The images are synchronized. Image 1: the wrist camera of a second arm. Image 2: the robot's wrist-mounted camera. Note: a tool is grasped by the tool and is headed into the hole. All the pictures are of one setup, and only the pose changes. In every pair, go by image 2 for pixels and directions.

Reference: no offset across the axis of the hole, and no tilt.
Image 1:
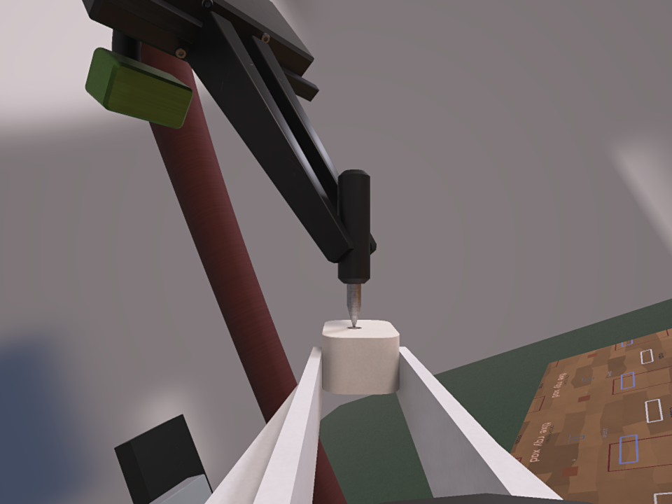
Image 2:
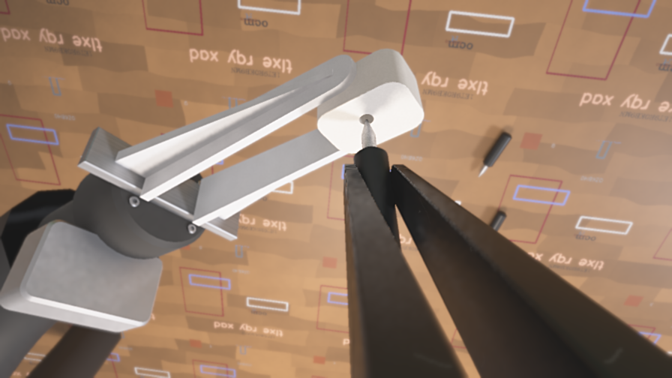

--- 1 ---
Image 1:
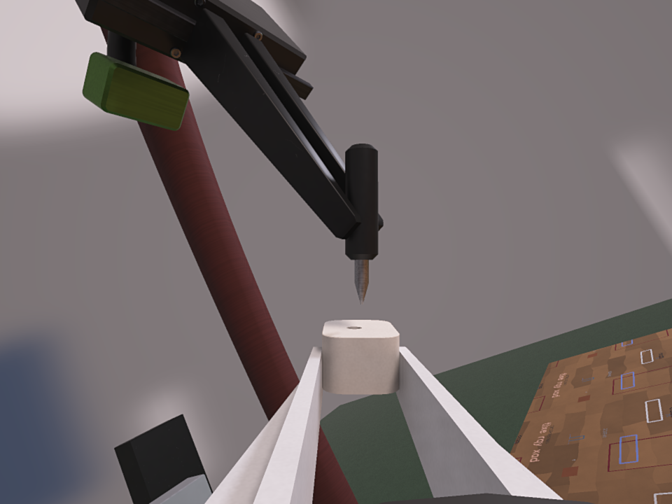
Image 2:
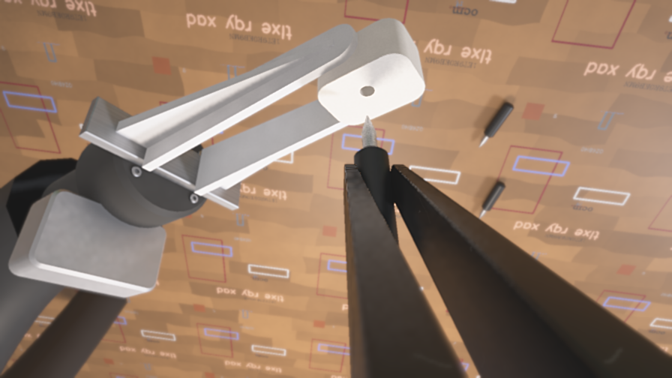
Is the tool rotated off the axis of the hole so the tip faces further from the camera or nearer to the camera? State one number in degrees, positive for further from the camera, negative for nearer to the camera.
0
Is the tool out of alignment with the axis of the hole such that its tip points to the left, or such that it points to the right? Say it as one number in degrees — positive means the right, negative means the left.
0
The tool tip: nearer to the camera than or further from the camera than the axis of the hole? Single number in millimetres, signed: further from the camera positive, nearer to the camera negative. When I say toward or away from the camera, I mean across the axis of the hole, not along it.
3.4
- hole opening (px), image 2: [367, 91]
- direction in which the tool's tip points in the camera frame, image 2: [-0.03, -0.87, 0.50]
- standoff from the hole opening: 8.8 mm

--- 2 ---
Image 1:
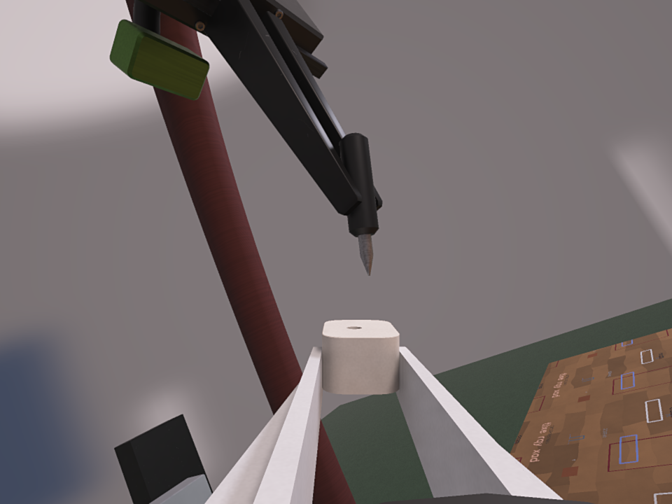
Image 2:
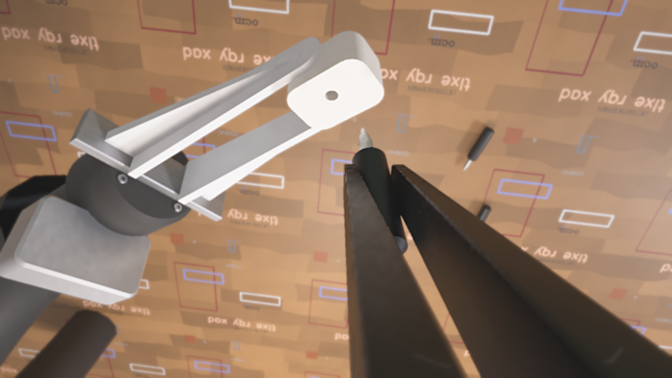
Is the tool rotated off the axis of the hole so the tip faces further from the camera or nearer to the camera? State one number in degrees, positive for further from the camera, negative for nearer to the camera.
9
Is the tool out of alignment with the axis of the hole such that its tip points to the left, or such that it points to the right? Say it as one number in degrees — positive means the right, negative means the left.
-3
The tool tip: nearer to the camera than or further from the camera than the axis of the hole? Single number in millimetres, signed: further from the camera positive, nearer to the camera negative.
1.0
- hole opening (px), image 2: [331, 95]
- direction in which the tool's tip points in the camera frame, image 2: [-0.07, -0.72, 0.69]
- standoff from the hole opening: 18.7 mm

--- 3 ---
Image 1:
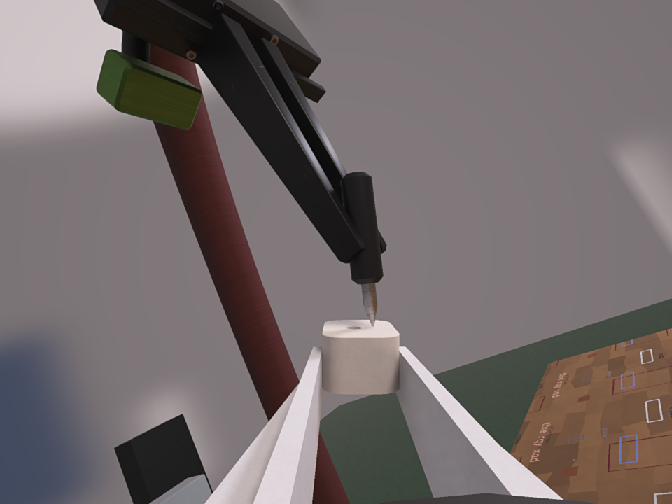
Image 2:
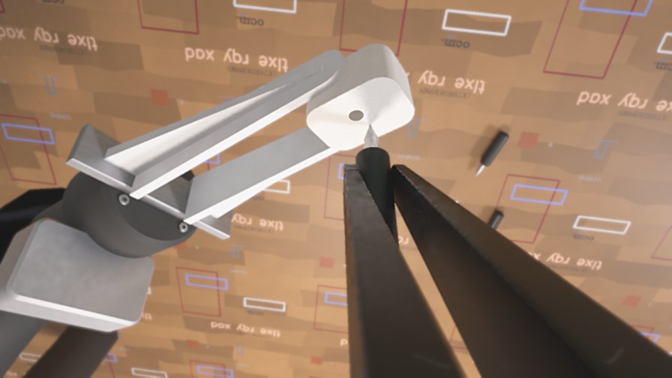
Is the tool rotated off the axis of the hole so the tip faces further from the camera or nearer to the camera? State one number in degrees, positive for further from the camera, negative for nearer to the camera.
6
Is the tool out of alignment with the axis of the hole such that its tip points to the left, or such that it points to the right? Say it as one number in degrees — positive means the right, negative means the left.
2
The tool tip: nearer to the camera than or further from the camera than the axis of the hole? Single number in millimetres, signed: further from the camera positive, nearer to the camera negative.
5.6
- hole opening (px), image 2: [356, 115]
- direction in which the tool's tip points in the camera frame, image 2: [0.01, -0.76, 0.65]
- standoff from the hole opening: 0.2 mm

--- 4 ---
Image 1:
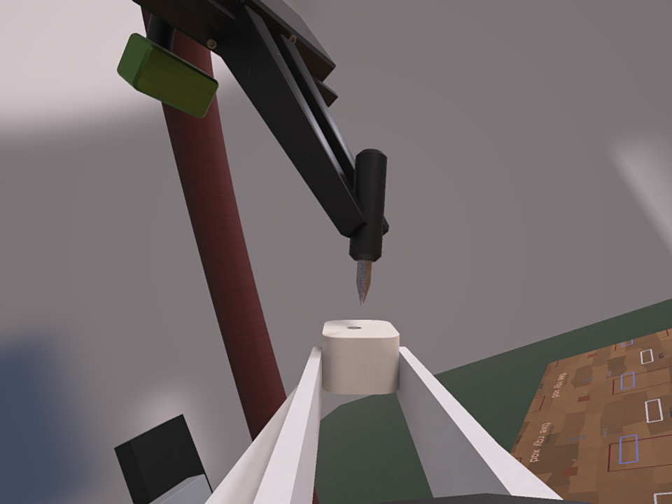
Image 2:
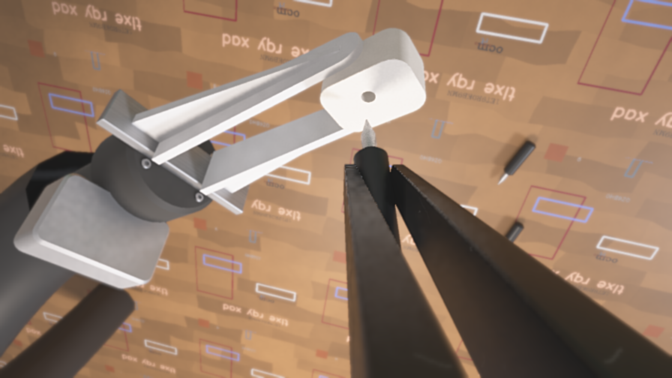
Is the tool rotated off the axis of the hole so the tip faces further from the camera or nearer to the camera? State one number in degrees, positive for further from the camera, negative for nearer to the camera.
-1
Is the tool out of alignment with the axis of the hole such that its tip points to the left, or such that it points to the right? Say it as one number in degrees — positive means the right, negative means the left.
-7
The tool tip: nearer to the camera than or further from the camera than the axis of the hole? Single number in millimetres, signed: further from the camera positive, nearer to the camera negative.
3.4
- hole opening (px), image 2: [368, 96]
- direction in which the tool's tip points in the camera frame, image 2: [-0.04, -0.82, 0.57]
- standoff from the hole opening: 8.5 mm
